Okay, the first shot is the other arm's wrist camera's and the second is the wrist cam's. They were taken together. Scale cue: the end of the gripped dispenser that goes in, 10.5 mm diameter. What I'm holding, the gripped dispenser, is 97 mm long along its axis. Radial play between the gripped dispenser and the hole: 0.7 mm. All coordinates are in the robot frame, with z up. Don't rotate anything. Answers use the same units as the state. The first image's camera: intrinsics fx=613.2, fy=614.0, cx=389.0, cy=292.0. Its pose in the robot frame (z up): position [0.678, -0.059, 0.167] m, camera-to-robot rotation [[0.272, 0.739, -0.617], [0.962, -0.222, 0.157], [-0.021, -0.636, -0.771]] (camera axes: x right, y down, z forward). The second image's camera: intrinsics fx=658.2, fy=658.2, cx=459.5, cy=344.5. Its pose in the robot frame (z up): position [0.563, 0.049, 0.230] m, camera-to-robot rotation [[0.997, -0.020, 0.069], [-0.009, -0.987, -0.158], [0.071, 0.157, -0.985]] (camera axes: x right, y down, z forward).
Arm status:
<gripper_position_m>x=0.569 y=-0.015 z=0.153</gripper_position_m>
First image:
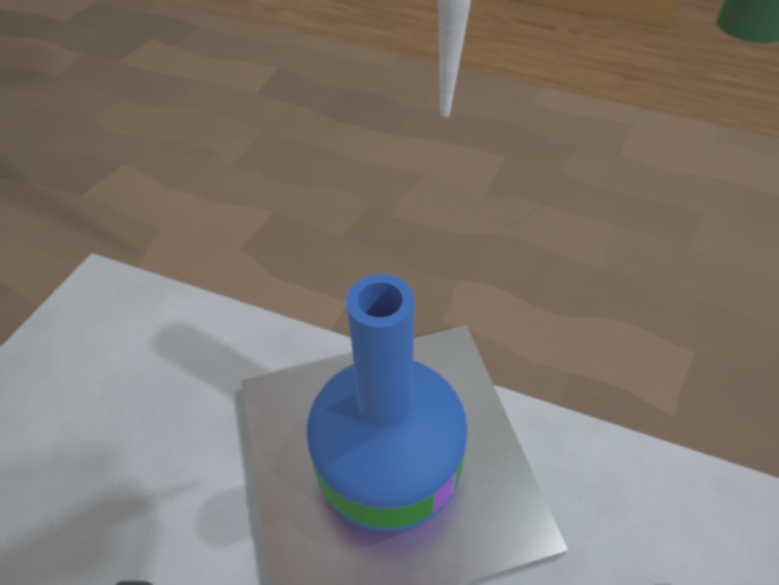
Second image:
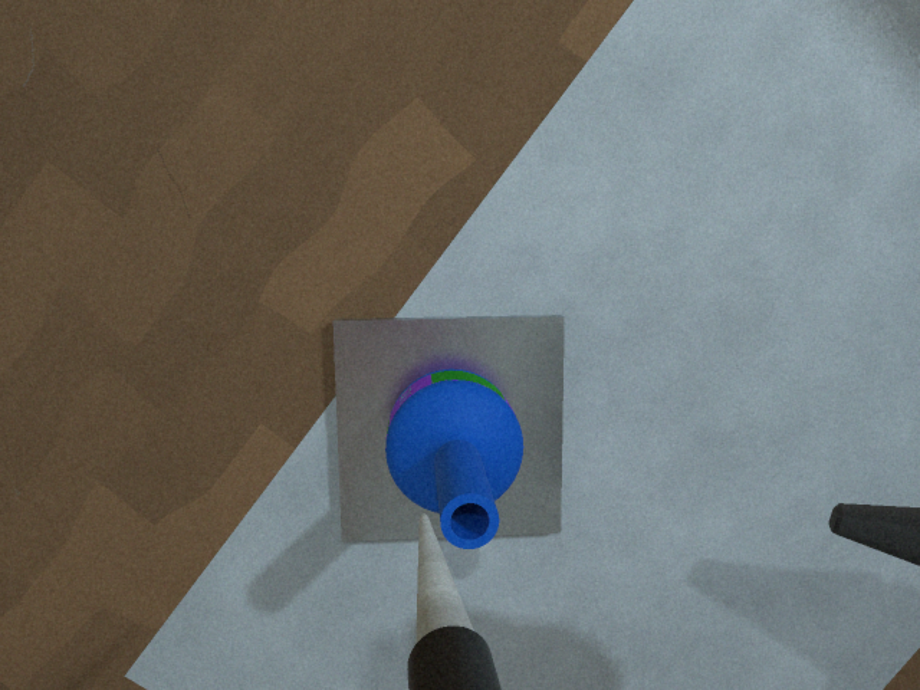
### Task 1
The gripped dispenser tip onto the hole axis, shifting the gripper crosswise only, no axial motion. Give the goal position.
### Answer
x=0.583 y=-0.036 z=0.153
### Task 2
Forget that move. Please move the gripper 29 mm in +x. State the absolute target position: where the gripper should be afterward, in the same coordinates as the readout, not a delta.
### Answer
x=0.598 y=-0.015 z=0.153
